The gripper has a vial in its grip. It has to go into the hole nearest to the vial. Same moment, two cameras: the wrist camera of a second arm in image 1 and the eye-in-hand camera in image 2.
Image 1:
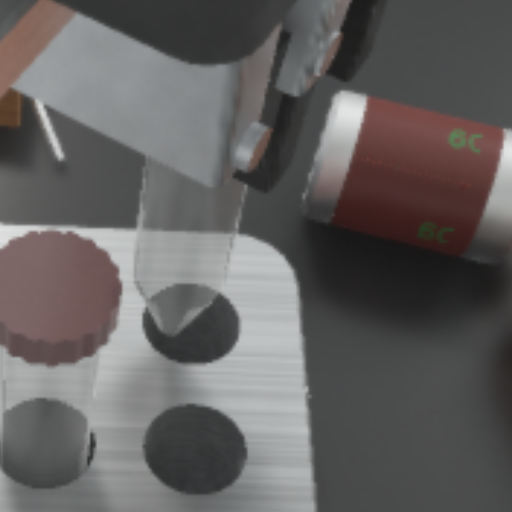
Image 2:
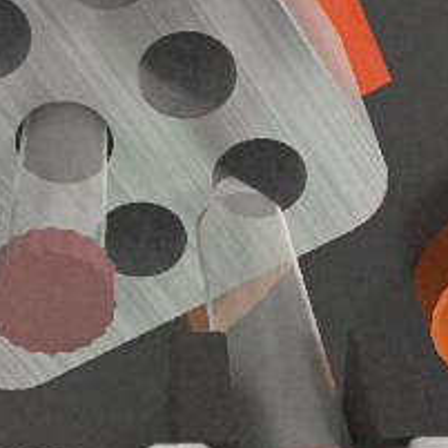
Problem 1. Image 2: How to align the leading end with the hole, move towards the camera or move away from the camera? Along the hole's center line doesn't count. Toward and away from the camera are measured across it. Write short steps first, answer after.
Image 2: leading end at [229, 186], hole at [259, 178]
Image 1: leading end at [170, 326], hole at [191, 323]
Let g be the gap along the axis, d the offset away from image 2's camera, and s the offset to the right in image 2
s ≈ -4.9 mm
In image 2 it looks 0.3 mm out along the axis: 0.57 g + 0.82 d + 0.02 s = 0.3
In image 1 it looks -1.2 mm out along the axis: 0.59 g - 0.15 d + 0.79 s = -1.2
Solving: g = 4.0 mm, d = -2.3 mm
So: Away
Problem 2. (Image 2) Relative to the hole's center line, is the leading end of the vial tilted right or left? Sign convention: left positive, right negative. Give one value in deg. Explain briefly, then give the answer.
Leading end at [229, 186]
50 mm back along its center line: [282, 409]
If it were straight, that would be at [262, 421]
The difference has a component of 21.3 px right
At about 8.25 px/mm, that's 21.3 / 8.25 = 2.6 mm
Its tail end leans asin(2.6 / 50) = 3° that way, so its leading end points left
So: +3
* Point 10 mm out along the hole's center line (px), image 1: [200, 284]
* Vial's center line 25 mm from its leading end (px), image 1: [189, 212]
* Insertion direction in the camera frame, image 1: [-0.02, 0.46, 0.89]
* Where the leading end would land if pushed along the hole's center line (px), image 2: [227, 172]
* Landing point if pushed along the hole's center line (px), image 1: [167, 341]
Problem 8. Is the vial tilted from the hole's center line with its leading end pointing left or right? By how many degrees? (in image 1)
Right, 1 degree
